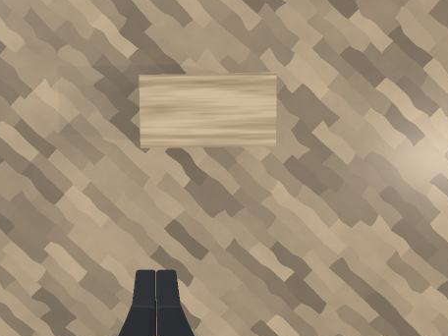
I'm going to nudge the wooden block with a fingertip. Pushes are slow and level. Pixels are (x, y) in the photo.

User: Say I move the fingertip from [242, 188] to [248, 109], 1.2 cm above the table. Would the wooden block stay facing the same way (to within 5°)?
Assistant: No
